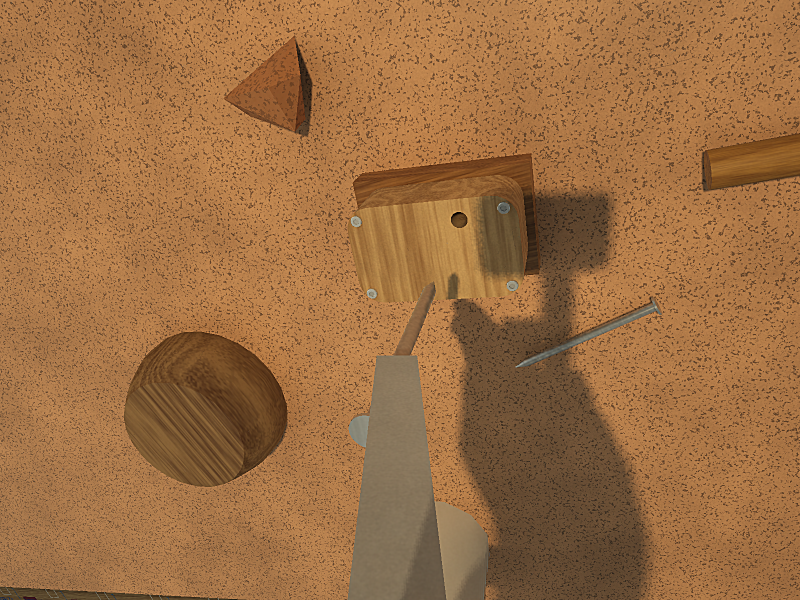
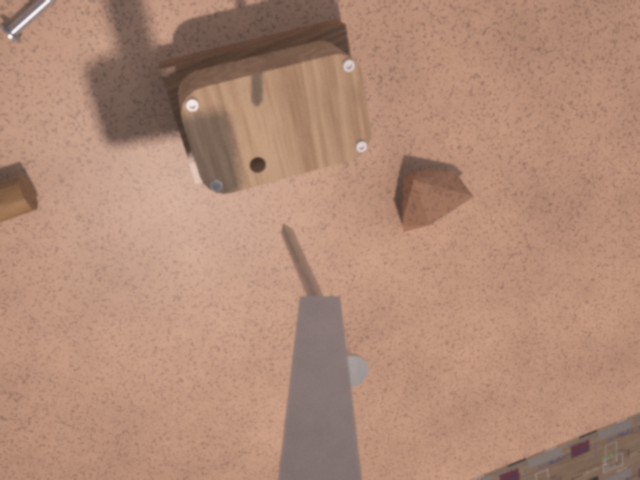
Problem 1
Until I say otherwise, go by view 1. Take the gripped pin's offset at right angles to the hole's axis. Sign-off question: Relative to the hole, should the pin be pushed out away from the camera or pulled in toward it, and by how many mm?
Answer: In toward the camera, 0.7 mm

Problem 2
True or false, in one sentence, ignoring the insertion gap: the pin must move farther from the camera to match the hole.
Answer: False, it must not move farther from the camera.
